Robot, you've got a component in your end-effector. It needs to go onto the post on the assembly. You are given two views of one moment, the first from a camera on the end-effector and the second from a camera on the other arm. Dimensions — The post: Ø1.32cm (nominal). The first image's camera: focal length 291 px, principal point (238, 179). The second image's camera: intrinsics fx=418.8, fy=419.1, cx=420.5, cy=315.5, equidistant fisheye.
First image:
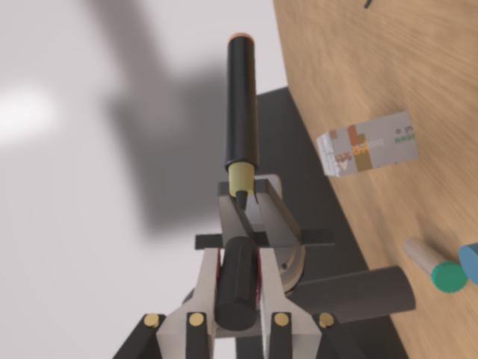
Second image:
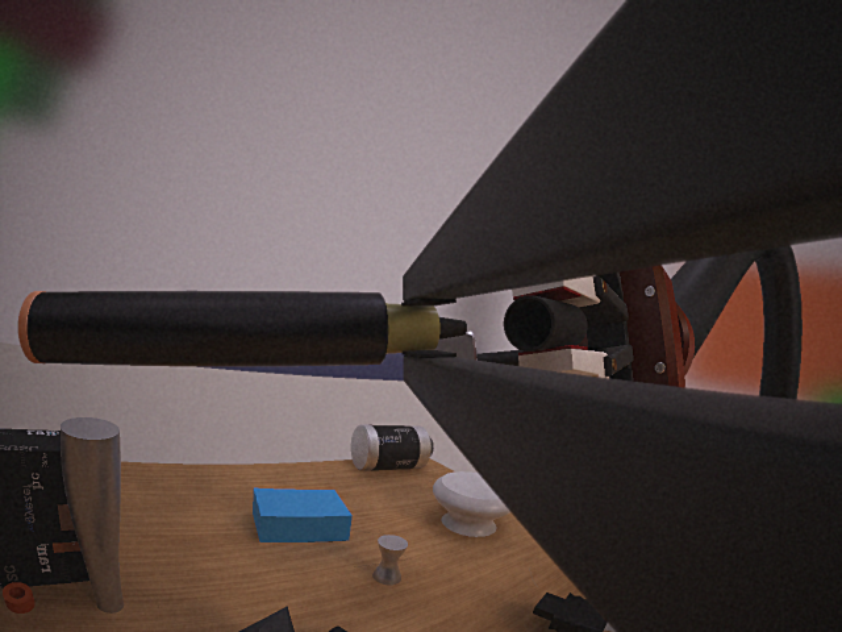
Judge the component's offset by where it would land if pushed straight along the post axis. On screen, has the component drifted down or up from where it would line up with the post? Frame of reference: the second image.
Up
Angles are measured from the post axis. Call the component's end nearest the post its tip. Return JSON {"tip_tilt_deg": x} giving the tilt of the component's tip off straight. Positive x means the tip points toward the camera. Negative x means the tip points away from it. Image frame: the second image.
{"tip_tilt_deg": 35}
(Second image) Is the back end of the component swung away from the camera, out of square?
Yes
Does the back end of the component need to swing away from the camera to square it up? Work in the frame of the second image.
No
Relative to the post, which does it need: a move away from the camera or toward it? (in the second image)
away
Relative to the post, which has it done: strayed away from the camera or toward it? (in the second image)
toward
